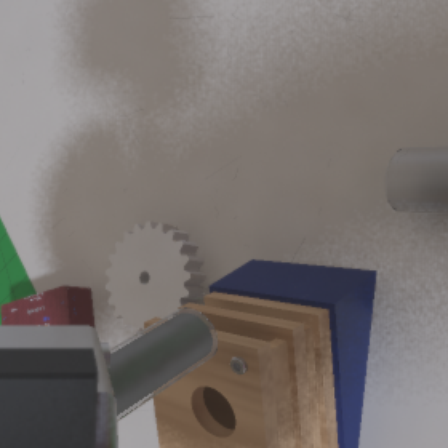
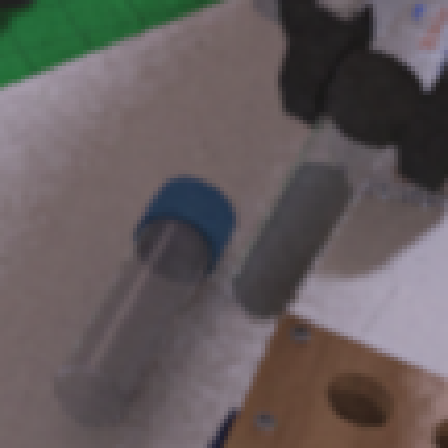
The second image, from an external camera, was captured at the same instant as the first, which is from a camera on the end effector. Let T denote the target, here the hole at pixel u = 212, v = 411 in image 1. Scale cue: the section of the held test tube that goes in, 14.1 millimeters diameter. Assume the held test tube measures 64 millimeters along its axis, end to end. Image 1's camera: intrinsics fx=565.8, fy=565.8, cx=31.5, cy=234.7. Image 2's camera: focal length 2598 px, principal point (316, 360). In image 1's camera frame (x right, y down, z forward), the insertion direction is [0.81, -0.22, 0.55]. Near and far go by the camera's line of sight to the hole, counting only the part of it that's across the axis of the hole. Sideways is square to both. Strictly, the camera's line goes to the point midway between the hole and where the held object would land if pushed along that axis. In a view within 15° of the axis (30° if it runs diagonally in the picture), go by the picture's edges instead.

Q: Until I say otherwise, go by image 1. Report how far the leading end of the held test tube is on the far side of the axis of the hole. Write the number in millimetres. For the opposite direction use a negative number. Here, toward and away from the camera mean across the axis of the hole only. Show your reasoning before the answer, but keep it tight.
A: Image 1: tip at (196, 332), hole at (212, 411)
Image 2: tip at (256, 300), hole at (360, 400)
Let g be the gap along the axis, d the offset away from image 1's camera, and s the offset downward in image 1
s ≈ -19.1 mm
In image 1 it looks -7.8 mm out along the axis: 0.74 g + 0.68 d + 0.05 s = -7.8
In image 2 it looks 9.5 mm out along the axis: 0.72 g - 0.55 d + 0.43 s = 9.5
Solving: g = 9.2 mm, d = -20.1 mm
Answer: -20.1

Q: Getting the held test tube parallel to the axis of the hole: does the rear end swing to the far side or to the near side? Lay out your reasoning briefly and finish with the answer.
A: Tip at (196, 332)
20 mm back along its center line: (141, 366)
If it were straight, that would be at (141, 358)
The difference has a component of 4.3 px to the far side
At about 2.74 px/mm, that's 4.3 / 2.74 = 1.6 mm
Its rear end leans asin(1.6 / 20) = 5° that way, so its tip points to the near side
Answer: near side

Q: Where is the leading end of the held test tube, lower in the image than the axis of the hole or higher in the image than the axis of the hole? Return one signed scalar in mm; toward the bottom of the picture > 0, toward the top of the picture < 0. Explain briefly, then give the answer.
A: Tip at (196, 332), hole at (212, 411)
Gap along the axis ≈ 9.3 mm
Pushed straight in, it lands at (219, 320)
Its miss has a component of 76.1 px toward the top of the picture
Scale that way ≈ 3.98 px/mm
Offset = 76.1 / 3.98 = 19.1 mm
Answer: -19.1

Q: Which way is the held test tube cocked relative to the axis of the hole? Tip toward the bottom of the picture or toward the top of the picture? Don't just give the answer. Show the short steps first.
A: Tip at (196, 332)
20 mm back along its center line: (141, 366)
If it were straight, that would be at (141, 358)
The difference has a component of 6.8 px toward the bottom of the picture
At about 4.48 px/mm, that's 6.8 / 4.48 = 1.5 mm
Its rear end leans asin(1.5 / 20) = 4° that way, so its tip points toward the top of the picture
Answer: up
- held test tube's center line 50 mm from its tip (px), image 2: (353, 134)
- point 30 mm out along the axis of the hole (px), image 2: (407, 299)
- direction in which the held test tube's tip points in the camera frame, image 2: [-0.38, 0.61, 0.70]
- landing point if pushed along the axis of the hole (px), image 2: (243, 331)

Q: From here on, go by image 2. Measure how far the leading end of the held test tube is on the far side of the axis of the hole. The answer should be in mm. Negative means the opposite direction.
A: +5.0
